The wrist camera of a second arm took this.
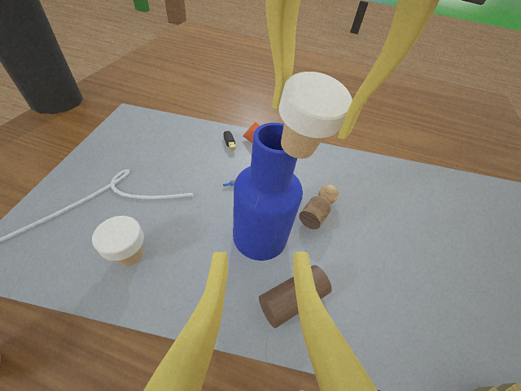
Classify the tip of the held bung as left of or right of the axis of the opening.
right
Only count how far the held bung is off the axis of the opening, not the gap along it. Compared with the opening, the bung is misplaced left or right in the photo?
Right
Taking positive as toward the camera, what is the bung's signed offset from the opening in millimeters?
+7 mm
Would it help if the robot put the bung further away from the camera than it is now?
Yes
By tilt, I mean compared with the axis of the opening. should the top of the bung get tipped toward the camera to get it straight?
no
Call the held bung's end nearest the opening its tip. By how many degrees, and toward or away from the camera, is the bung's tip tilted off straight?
8 degrees, away from the camera.
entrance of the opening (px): (277,136)
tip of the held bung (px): (297,144)
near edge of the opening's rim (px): (274,149)
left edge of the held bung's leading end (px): (281,140)
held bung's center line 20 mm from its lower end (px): (306,123)
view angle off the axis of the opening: 53°
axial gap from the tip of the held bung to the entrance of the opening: 2 mm
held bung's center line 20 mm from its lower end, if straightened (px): (304,120)
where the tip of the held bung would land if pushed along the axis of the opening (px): (297,147)
